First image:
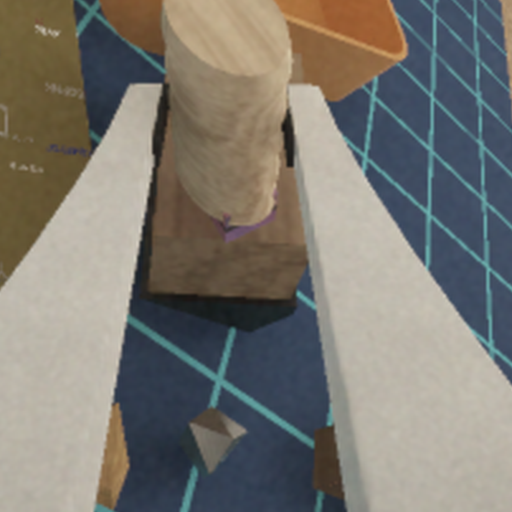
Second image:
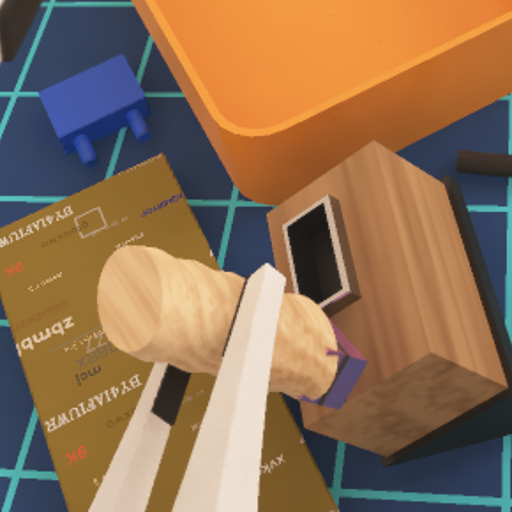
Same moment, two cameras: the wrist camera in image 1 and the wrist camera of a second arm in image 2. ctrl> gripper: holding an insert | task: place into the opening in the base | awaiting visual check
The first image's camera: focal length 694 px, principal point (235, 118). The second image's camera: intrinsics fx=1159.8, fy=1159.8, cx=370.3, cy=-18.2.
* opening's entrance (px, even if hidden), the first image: (224, 103)
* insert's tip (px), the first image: (223, 190)
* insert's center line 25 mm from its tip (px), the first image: (224, 125)
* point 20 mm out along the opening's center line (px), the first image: (235, 49)
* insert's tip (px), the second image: (329, 354)
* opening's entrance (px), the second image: (313, 256)
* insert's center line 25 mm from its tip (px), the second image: (244, 330)
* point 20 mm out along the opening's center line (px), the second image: (257, 229)
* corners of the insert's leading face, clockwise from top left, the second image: (317, 304), (368, 361), (341, 407), (292, 347)
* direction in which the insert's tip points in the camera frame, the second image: [0.70, 0.40, 0.59]
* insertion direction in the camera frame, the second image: [0.62, 0.47, 0.63]
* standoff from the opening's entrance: 1 mm
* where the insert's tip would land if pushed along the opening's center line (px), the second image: (333, 356)
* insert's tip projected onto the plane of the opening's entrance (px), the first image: (222, 194)
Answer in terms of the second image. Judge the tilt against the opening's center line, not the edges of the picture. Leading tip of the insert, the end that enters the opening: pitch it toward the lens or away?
Away
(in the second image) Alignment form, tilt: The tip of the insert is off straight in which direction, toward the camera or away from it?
The tip is off straight by 5° toward the camera.
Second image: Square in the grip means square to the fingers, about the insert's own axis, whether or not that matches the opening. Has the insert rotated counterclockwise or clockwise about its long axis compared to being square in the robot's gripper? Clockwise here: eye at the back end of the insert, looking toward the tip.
counterclockwise
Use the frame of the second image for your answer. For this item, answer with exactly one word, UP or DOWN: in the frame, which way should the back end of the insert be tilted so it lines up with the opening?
UP
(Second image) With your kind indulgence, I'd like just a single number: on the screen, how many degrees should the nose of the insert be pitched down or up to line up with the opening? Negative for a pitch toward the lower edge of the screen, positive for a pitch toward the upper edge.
-5°
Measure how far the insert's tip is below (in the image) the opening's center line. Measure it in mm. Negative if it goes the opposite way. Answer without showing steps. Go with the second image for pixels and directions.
19
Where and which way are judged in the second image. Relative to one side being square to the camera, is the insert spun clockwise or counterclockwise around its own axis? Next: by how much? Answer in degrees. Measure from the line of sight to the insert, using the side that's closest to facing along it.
23° clockwise
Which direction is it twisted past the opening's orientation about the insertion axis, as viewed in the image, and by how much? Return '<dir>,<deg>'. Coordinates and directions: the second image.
counterclockwise,28
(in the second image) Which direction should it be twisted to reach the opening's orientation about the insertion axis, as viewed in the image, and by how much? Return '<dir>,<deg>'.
clockwise,28
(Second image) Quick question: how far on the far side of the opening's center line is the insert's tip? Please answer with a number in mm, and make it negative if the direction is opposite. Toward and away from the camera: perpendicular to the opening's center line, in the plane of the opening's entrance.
-19
